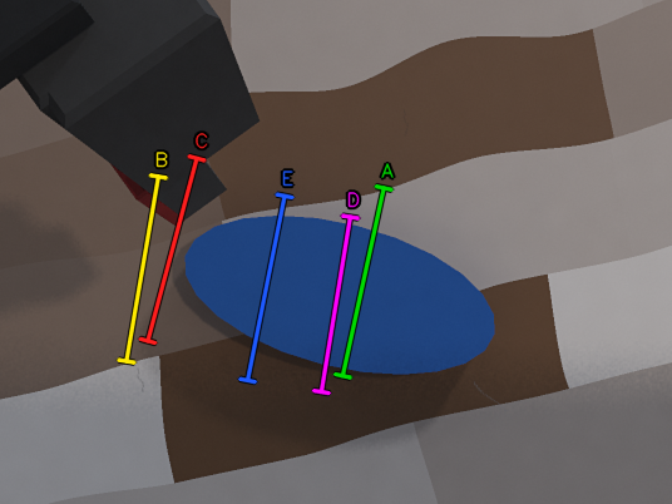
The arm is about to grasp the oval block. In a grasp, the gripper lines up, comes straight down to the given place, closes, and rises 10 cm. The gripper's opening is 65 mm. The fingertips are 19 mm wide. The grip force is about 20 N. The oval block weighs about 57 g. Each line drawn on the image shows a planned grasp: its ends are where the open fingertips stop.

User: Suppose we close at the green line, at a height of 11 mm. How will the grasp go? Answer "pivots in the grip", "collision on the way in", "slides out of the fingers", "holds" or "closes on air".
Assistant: holds
